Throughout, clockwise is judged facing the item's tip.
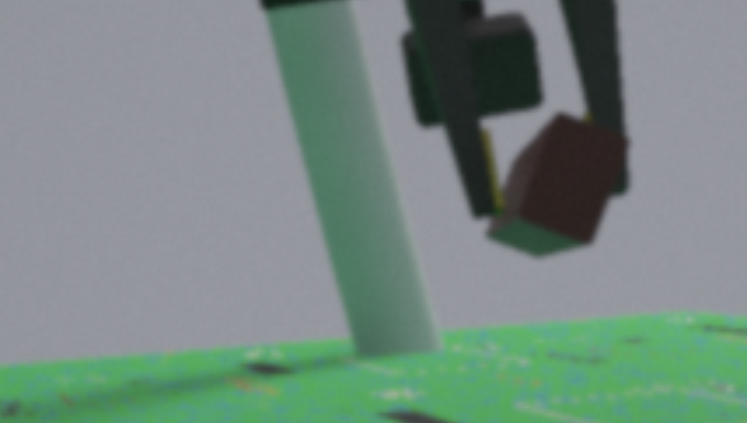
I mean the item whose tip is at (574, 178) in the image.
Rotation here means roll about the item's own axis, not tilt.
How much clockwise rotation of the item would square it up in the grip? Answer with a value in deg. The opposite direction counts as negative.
-30
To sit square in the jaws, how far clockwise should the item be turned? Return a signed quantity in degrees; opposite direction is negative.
-30
